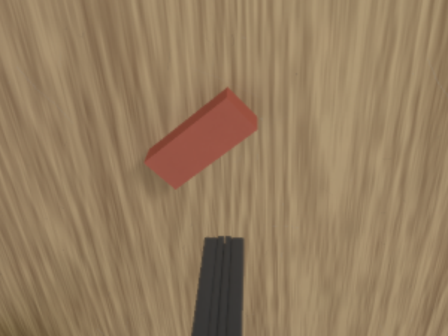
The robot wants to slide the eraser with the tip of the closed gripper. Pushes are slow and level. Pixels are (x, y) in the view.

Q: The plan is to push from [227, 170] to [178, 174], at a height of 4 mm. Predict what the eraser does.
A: It slides, and turns clockwise by about 15° (seen from above).
